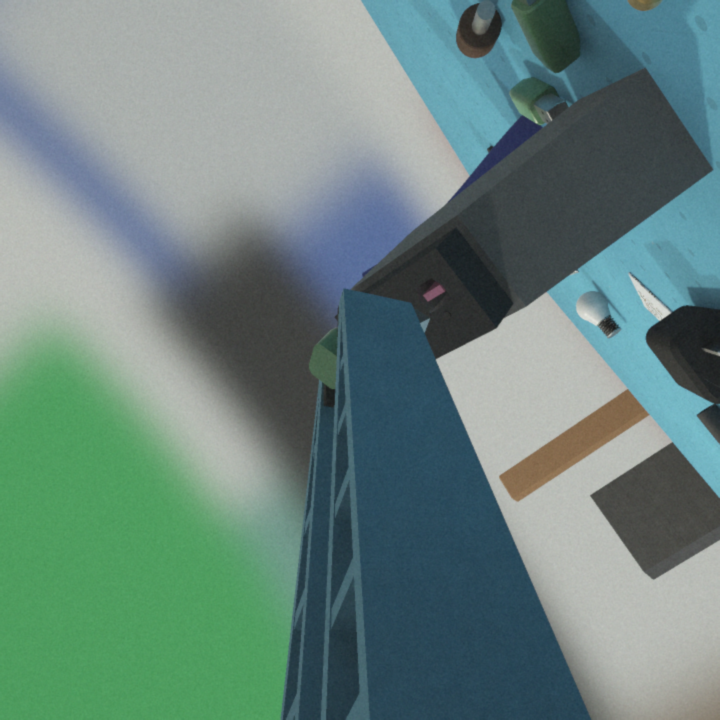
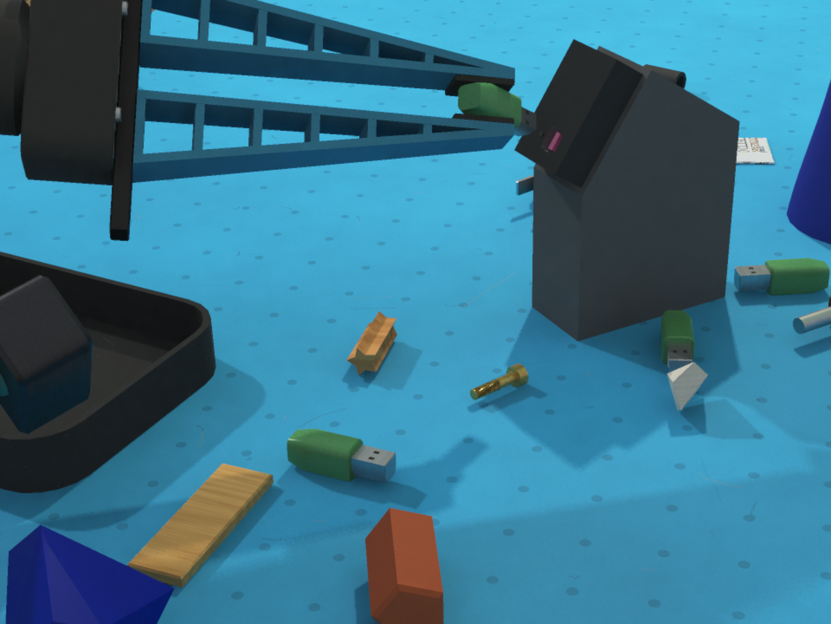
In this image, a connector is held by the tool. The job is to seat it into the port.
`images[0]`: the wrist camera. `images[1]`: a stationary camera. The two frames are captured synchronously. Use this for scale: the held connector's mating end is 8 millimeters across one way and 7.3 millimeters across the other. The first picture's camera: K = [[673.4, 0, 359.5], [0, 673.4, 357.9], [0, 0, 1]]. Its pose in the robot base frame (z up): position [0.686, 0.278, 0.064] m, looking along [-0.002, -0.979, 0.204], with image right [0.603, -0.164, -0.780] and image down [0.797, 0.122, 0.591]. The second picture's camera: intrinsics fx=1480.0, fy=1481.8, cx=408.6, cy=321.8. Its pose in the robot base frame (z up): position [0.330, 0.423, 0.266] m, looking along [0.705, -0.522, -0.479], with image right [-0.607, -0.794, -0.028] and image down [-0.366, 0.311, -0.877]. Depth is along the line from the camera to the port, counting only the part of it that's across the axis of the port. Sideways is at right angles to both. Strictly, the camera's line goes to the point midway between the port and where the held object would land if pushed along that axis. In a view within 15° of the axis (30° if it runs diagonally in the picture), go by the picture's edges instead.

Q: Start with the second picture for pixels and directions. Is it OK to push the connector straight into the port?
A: No. Swing the connector's back end 15° further from the camera, pivoting on its tip. Roll it 33° clockwise, as seen from its back end. Move the connector 1.1 mm toward the bottom of the picture and 1.6 mm nearer to the camera. Then guide it straight in.
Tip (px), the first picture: [414, 323]
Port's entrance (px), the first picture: [432, 294]
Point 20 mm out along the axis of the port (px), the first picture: [399, 333]
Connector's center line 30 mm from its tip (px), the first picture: [338, 360]
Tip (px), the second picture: [527, 123]
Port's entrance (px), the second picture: [552, 140]
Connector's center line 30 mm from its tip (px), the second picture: [477, 100]
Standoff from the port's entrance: 11.8 mm
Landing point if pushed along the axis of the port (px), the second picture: [551, 135]
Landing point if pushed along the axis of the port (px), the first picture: [433, 301]
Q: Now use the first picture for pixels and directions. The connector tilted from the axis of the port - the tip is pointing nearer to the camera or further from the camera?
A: Further
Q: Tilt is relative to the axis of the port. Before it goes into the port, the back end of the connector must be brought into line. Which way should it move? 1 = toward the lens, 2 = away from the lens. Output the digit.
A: 2
